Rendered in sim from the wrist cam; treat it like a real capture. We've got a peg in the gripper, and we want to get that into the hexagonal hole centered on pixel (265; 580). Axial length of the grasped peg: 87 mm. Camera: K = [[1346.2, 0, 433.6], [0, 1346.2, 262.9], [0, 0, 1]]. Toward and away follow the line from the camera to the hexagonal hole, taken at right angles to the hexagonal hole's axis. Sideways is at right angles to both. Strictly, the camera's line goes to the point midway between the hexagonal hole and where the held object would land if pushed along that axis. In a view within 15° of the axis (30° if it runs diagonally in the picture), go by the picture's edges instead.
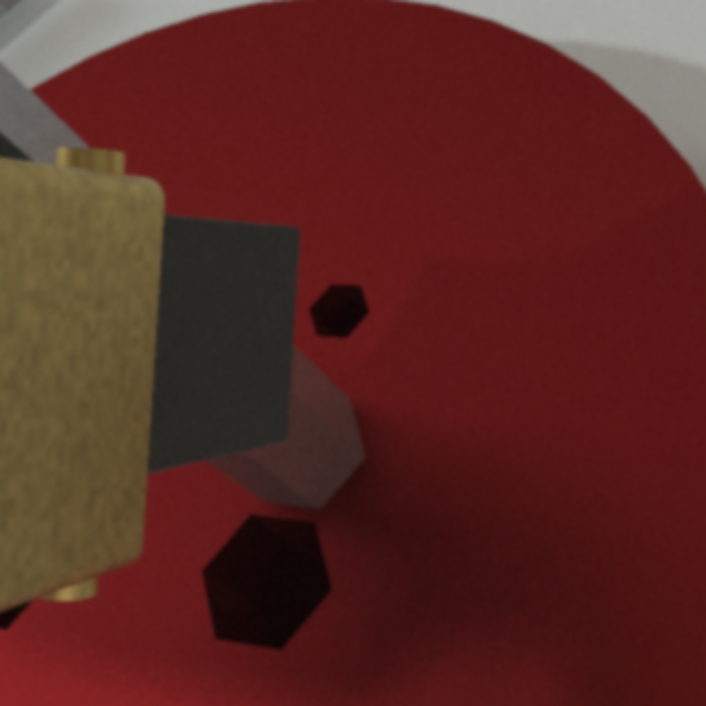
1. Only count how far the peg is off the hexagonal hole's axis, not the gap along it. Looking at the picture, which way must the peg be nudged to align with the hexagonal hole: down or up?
Down
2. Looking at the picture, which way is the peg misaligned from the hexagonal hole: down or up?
Up
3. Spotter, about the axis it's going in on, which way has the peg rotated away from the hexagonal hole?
Clockwise
